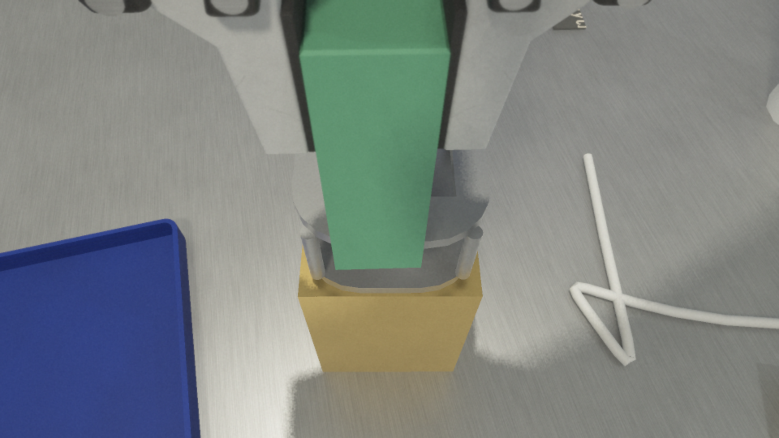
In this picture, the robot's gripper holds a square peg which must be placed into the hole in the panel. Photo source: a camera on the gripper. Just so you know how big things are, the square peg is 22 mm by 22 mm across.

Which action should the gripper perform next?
Move the square peg 10 mm right and 28 mm farther from the camera. Then slide it straight in.
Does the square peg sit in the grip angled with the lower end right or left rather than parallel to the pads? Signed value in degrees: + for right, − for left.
-0.1
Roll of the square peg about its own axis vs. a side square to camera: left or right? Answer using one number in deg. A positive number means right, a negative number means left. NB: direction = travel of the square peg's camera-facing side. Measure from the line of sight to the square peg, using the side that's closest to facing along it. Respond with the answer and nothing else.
0.7
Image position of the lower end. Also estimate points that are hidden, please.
[377, 232]
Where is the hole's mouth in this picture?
[416, 166]
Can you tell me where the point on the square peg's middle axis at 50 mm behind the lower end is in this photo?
[375, 97]
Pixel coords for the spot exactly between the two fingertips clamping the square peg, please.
[375, 109]
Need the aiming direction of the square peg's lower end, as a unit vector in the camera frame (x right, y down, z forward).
[-0.01, 0.54, 0.84]
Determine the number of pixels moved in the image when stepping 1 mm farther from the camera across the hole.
2.6
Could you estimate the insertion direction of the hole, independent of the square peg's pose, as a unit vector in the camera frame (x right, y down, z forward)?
[-0.01, 0.54, 0.84]
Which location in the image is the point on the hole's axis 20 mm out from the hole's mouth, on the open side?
[420, 121]
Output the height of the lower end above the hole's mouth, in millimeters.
6 mm
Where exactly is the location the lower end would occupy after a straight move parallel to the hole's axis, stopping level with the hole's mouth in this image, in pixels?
[377, 244]
